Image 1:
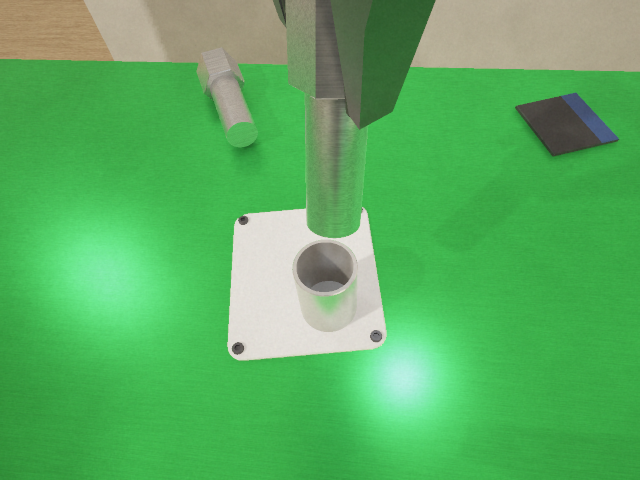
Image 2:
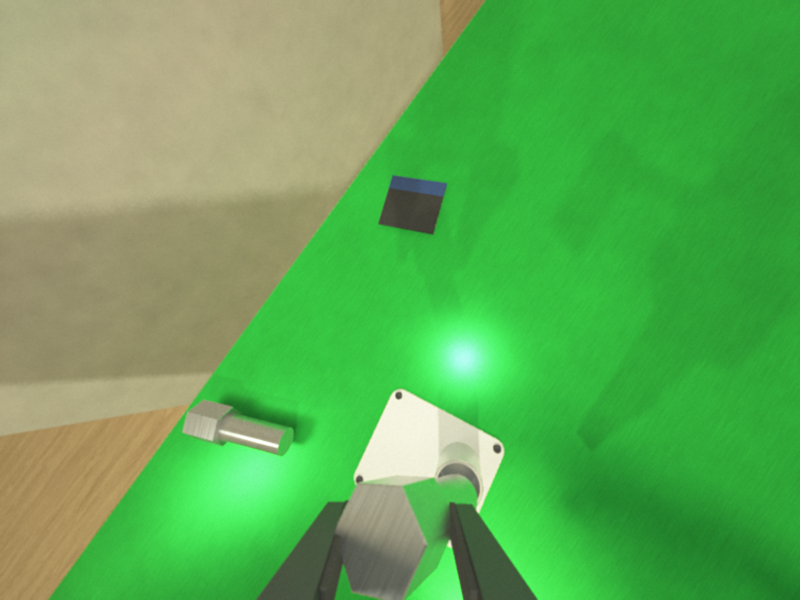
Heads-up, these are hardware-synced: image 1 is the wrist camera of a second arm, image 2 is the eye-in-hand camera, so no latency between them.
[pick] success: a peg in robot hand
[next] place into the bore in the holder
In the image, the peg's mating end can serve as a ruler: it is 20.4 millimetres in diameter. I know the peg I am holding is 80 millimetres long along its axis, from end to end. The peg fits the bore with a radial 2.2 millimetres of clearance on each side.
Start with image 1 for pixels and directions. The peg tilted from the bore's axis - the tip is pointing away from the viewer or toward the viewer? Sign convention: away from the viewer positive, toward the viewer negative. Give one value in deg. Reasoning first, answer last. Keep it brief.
If it were straight, the peg would be seen about 36° from end-on
It's seen about 55° from end-on
Its tail end leans 55 - 36 = 19° away from the viewer, so its tip points toward the viewer
=> -19

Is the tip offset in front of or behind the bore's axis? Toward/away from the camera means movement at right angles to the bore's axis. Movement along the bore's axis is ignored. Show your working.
Image 1: tip at [333, 221], bore at [324, 266]
Image 2: tip at [456, 497], bore at [458, 486]
Let g be the gap along the axis, d the offset away from image 1's camera, and s the offset to the right in image 1
s ≈ 4.8 mm
In image 1 it looks 16.3 mm out along the axis: 0.5 g + 0.87 d - 0.02 s = 16.3
In image 2 it looks 4.9 mm out along the axis: 0.34 g - 0.35 d - 0.87 s = 4.9
Solving: g = 29.0 mm, d = 2.2 mm
=> behind

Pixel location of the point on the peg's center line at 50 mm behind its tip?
[337, 88]

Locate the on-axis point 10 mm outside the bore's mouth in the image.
[323, 254]

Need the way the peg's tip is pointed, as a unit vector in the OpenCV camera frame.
[-0.01, 0.80, 0.60]

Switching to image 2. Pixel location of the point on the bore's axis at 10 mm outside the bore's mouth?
[457, 493]

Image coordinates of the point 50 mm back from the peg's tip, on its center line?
[417, 517]

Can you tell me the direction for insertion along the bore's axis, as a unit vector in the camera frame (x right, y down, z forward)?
[0.20, 0.18, 0.96]

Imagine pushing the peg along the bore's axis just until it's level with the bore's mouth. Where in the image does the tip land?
[457, 476]

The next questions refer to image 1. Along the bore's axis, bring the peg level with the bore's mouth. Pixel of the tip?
[335, 260]
